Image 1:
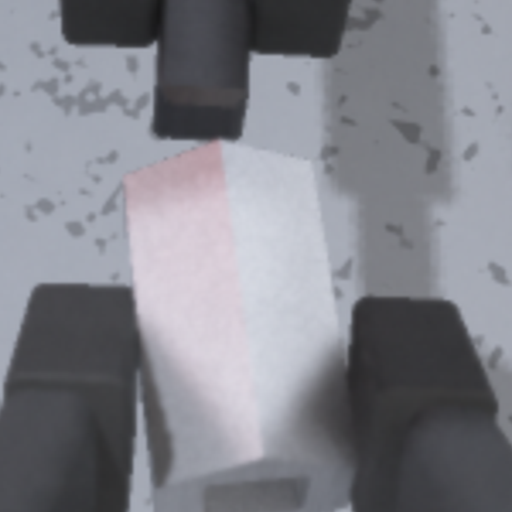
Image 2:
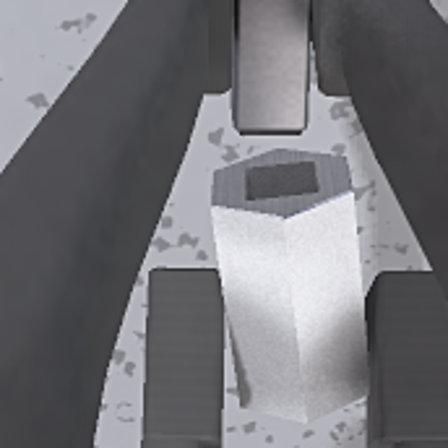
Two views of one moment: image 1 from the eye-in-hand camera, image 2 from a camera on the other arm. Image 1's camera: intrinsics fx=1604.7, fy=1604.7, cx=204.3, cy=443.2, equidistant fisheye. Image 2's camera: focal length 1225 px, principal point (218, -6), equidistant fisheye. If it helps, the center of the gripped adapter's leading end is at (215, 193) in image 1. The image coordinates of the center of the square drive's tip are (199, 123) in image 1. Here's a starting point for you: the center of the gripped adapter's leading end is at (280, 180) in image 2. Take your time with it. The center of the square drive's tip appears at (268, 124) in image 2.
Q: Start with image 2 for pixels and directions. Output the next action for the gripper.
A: Tilt the gripped adapter's tail end 8° left, pivoting on its leading end. Roll it 3° clockwise, as seen from its tail end. Move the gripped adapter 2 mm left. Then guide it straight on.

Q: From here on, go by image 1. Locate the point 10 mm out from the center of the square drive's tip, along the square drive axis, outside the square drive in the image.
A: (196, 206)

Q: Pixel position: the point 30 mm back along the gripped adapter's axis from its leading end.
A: (251, 471)

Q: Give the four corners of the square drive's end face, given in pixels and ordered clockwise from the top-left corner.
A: (163, 99), (241, 105), (233, 146), (159, 141)

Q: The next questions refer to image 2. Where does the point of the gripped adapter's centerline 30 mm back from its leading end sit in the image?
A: (302, 364)

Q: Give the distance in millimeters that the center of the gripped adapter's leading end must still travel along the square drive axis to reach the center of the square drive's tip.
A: 8 mm

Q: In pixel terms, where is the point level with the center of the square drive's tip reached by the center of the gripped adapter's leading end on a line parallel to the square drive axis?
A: (282, 124)

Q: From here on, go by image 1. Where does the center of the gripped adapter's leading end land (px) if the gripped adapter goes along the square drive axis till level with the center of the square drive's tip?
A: (217, 126)

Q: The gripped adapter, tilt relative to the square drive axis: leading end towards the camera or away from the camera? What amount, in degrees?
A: Towards, 1°

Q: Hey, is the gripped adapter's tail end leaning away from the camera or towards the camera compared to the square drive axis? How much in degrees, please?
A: Away, 1°
